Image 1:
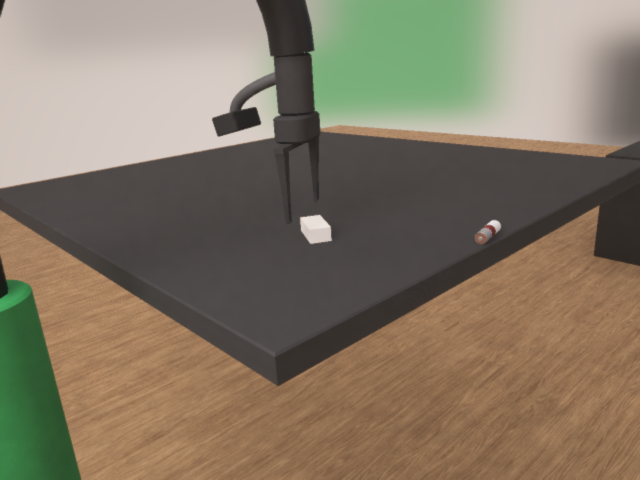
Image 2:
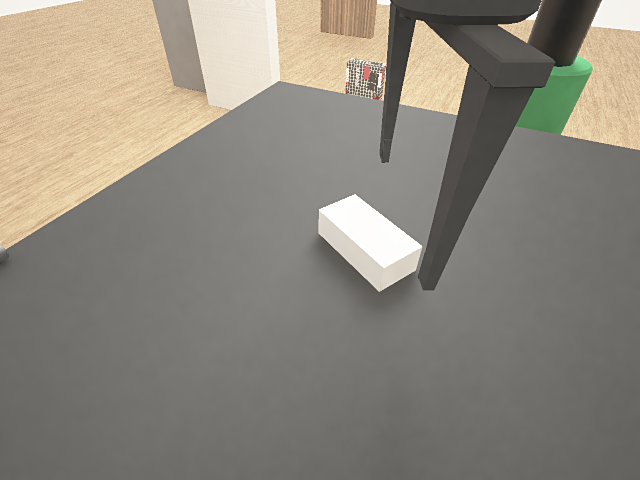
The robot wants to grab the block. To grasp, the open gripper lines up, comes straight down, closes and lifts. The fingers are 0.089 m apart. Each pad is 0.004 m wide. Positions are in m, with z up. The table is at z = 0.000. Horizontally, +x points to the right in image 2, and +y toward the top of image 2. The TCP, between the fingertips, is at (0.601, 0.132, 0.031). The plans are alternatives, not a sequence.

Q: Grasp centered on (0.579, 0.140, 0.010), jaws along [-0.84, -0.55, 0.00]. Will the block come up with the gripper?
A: Yes

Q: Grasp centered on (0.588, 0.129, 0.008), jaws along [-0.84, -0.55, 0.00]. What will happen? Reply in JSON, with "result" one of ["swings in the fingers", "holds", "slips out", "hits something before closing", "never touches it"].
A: {"result": "holds"}

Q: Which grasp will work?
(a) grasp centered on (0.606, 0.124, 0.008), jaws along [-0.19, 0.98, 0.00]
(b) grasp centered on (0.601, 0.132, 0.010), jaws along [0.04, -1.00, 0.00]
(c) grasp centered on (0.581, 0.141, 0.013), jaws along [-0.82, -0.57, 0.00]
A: (c)

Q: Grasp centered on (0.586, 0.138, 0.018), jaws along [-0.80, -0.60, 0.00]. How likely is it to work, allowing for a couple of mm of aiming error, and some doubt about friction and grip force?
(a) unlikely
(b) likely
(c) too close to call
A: c

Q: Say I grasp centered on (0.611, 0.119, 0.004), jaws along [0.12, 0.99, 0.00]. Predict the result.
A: A finger catches its edge, and pushes it aside.

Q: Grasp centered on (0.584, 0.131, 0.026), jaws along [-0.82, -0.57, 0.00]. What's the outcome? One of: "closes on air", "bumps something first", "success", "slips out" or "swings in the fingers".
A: closes on air

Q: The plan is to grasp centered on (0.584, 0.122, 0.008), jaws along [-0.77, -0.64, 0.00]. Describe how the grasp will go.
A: It's held firmly, and lifts cleanly.

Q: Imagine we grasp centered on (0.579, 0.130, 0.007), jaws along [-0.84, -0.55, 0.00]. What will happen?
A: It's held firmly, and lifts cleanly.

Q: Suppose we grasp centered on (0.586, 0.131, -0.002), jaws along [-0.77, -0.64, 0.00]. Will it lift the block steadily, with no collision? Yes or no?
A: No
